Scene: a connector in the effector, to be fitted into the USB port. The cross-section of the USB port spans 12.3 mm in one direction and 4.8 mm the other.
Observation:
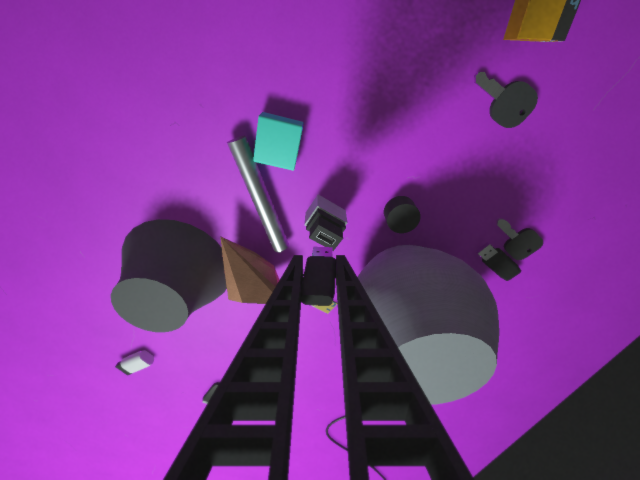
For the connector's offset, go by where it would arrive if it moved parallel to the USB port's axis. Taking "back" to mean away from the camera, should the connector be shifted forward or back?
back

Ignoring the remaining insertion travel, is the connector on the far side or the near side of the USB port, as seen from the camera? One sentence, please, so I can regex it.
It is on the near side.

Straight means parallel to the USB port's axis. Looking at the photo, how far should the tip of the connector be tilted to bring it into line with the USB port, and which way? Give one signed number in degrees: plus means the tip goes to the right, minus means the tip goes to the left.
-4°

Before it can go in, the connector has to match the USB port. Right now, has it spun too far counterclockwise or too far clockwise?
counterclockwise

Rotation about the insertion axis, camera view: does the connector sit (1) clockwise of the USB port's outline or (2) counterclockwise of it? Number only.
2

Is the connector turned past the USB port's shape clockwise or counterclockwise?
counterclockwise

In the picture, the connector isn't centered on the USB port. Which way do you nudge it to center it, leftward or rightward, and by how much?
Rightward, 2 mm
